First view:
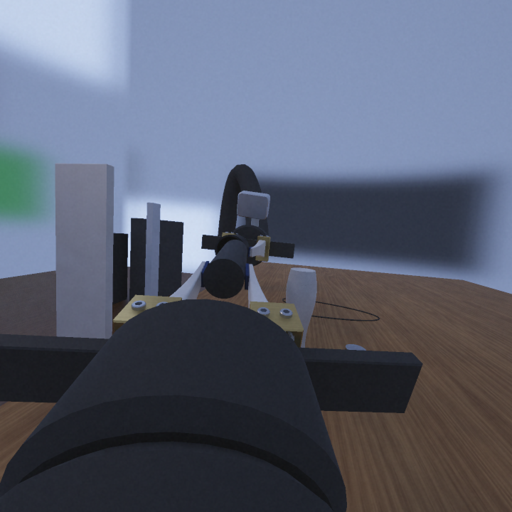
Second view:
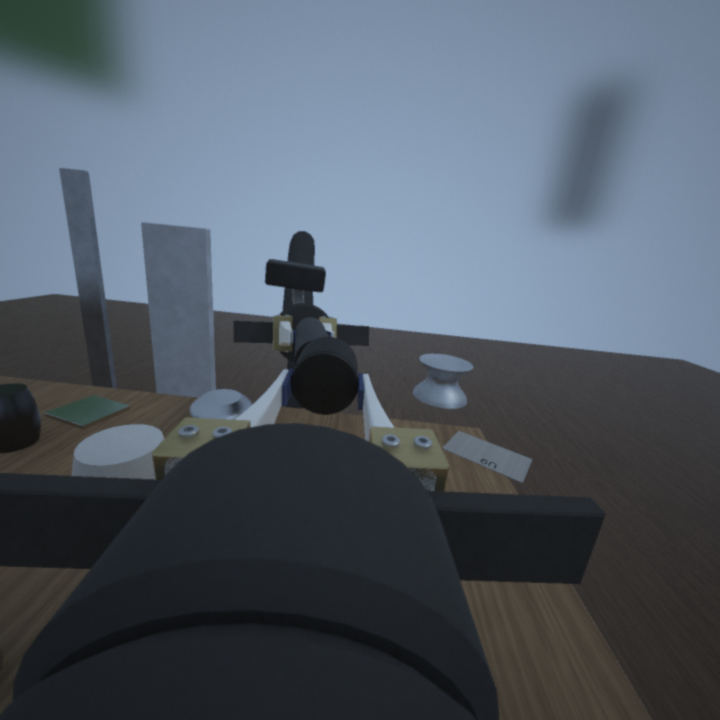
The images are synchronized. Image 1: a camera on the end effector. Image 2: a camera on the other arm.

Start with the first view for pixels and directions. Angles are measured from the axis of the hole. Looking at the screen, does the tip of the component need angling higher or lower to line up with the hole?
Lower

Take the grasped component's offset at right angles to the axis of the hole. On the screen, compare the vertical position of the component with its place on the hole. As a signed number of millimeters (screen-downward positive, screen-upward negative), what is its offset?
+1.0 mm

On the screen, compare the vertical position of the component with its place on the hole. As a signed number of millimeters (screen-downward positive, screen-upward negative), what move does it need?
-1.0 mm

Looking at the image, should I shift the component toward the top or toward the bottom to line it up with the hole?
Shift it toward the top of the image.

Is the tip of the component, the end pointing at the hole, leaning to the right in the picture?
No

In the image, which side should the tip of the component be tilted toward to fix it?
Right

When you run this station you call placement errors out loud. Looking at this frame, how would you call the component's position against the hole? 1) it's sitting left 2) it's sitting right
2

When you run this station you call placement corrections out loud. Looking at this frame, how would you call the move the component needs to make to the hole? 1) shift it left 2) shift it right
1

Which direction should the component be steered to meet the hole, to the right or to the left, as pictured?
It should be steered to the left.
